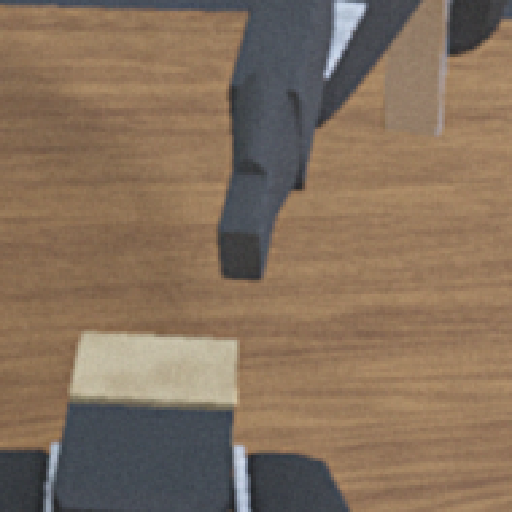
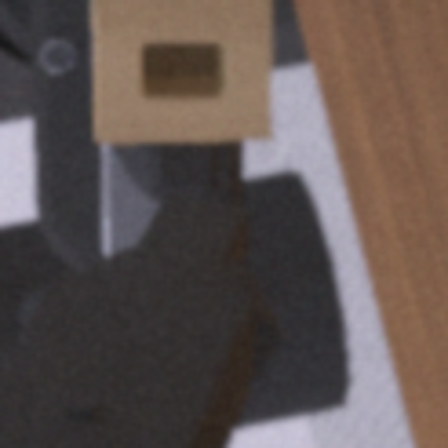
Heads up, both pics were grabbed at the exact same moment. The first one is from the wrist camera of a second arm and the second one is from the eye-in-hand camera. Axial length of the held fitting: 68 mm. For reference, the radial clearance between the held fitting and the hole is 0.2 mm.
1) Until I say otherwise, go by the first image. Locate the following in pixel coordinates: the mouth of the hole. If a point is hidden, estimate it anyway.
(158, 415)

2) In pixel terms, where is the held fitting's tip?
(239, 256)

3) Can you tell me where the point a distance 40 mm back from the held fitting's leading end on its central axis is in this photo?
(290, 36)

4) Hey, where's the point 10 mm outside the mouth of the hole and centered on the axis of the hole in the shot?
(165, 356)

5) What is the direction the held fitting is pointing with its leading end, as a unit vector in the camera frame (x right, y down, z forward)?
[-0.21, 0.57, -0.79]

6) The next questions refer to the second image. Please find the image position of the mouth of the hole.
(184, 69)

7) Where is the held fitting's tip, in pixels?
(204, 227)

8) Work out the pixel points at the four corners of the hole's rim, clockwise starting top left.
(142, 43), (225, 41), (226, 96), (142, 97)

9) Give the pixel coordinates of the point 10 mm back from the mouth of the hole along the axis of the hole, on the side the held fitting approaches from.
(191, 92)

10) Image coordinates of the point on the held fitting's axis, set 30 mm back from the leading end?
(120, 396)

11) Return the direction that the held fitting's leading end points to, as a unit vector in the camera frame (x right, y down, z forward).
[0.24, -0.27, 0.93]

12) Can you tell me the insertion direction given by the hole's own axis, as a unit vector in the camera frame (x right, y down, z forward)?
[-0.02, -0.14, 0.99]

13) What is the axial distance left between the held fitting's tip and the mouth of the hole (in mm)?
30 mm

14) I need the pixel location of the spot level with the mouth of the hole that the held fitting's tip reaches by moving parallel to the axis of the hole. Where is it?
(181, 140)

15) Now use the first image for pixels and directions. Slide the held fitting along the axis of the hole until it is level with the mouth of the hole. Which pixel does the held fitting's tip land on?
(232, 416)

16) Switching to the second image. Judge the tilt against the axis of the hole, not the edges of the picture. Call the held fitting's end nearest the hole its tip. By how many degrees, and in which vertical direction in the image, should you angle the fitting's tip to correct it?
8° down

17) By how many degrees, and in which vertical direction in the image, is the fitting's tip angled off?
8° up

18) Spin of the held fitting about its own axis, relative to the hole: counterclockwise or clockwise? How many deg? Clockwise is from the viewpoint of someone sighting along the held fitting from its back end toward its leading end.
clockwise, 4 deg

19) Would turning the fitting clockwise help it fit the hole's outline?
No.

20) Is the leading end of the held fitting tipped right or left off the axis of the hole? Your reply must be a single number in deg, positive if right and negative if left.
15

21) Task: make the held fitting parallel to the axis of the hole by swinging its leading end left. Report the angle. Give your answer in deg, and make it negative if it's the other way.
15

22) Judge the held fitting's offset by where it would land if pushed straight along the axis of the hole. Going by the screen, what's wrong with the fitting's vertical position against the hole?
It's low

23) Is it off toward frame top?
No
